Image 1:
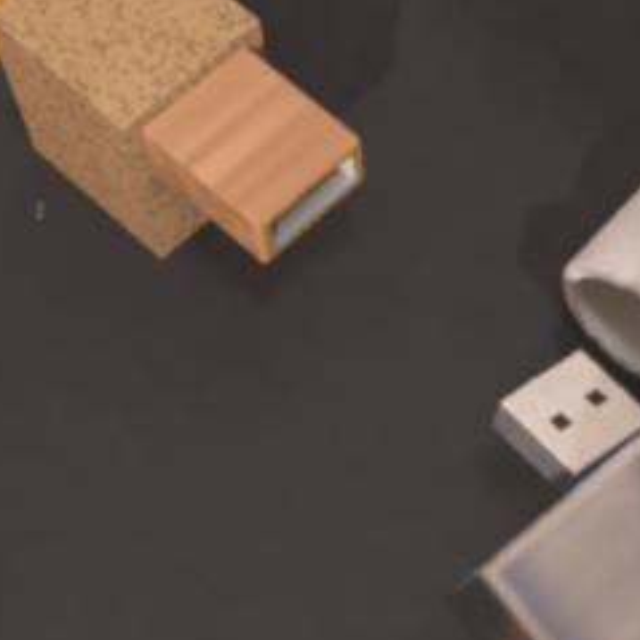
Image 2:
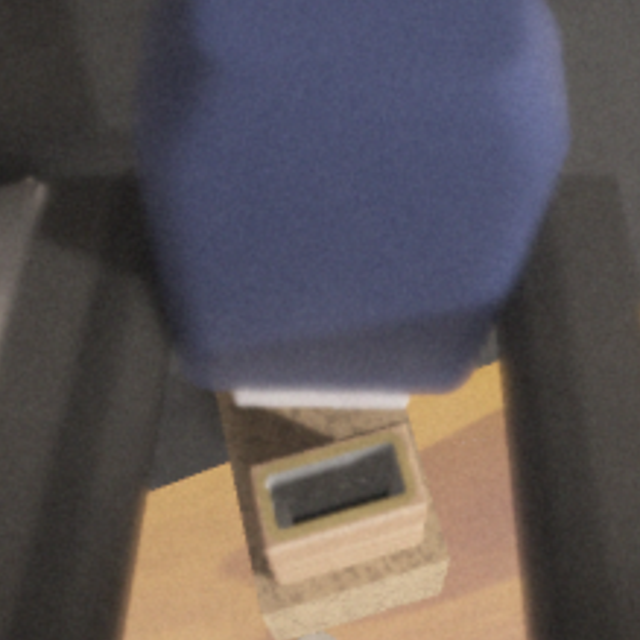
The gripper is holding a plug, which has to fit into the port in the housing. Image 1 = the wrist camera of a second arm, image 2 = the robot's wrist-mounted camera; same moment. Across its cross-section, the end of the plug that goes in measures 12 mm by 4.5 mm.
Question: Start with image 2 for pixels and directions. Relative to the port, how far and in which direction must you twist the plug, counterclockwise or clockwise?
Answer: Twist it 16° counterclockwise.
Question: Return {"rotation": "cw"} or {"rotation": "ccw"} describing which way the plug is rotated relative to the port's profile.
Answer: {"rotation": "cw"}
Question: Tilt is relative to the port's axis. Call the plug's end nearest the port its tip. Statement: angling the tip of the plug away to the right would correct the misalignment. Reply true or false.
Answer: true
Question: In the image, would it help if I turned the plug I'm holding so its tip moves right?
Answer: Yes
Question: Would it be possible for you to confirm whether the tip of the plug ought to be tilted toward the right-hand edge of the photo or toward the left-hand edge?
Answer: It ought to be tilted toward the right-hand edge.
